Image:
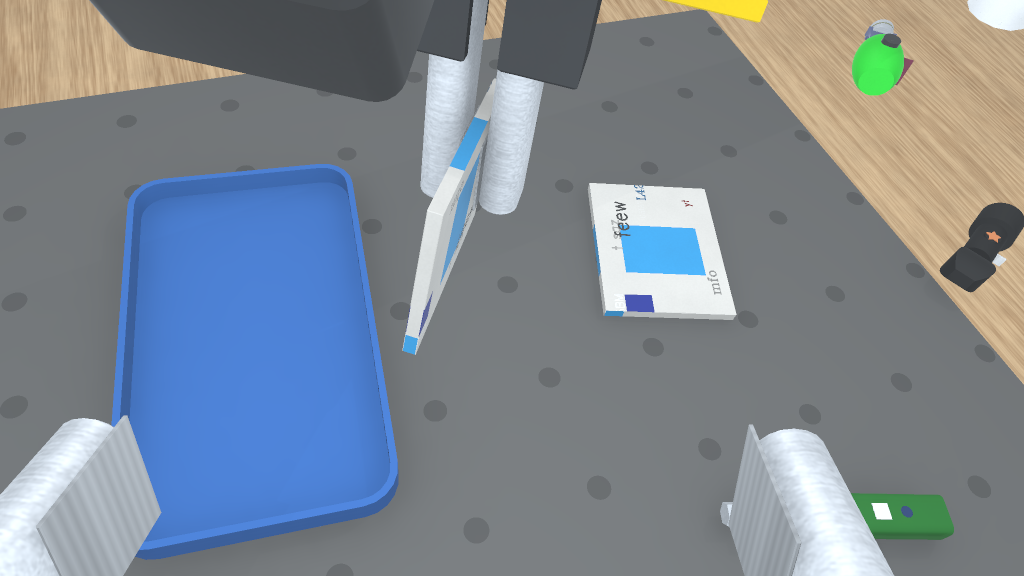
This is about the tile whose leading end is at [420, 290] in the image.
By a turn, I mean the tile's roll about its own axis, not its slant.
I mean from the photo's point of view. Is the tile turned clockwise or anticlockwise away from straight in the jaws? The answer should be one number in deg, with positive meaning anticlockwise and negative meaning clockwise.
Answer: -4

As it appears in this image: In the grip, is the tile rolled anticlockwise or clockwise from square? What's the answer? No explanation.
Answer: Clockwise
